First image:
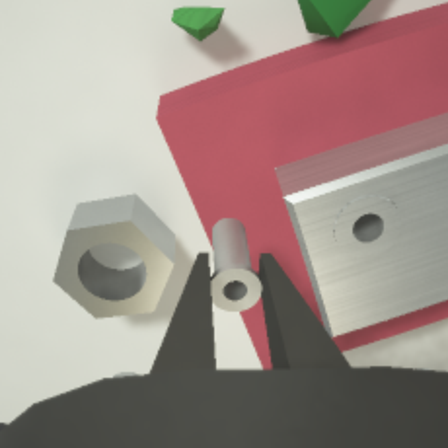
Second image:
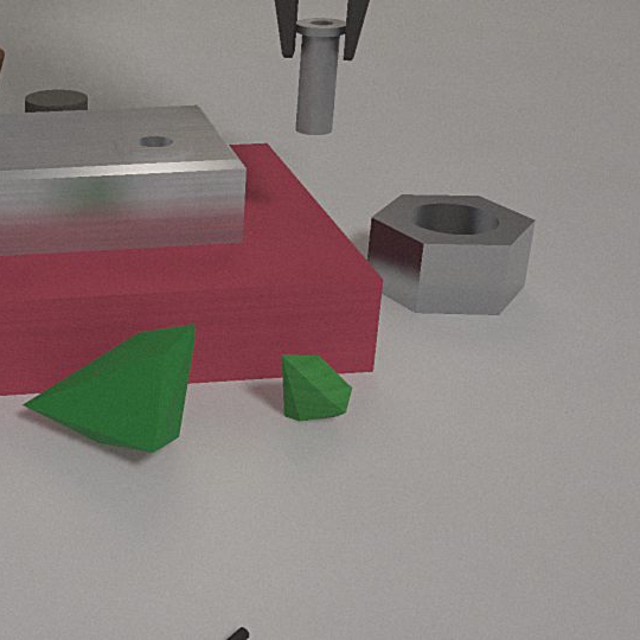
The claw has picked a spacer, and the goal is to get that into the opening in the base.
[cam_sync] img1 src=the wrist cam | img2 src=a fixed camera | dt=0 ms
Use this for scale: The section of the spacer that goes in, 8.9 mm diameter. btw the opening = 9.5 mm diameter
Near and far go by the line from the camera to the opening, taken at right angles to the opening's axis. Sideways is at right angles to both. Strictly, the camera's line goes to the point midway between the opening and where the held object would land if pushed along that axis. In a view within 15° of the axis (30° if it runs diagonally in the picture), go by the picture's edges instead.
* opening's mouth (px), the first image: (368, 228)
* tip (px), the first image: (228, 232)
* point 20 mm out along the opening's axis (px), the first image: (388, 267)
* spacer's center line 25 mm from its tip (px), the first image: (234, 287)
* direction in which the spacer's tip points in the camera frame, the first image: [0.03, -0.54, 0.84]
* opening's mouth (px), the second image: (154, 141)
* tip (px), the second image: (313, 130)
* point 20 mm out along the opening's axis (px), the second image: (155, 64)
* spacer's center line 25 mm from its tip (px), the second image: (321, 27)
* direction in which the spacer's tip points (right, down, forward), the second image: [0.02, 0.90, 0.44]
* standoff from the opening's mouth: 6 mm
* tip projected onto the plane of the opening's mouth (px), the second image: (311, 153)
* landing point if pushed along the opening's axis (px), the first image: (227, 221)

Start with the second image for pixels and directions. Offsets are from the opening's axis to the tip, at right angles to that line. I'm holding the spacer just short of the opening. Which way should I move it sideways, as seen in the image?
Left.

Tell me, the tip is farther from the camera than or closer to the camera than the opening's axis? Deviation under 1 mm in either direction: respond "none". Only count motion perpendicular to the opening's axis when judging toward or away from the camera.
closer

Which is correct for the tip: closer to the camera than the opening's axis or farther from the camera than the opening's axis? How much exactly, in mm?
closer, 7 mm

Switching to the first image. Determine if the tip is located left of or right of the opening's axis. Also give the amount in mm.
left, 37 mm

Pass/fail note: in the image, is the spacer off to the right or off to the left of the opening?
Off to the left
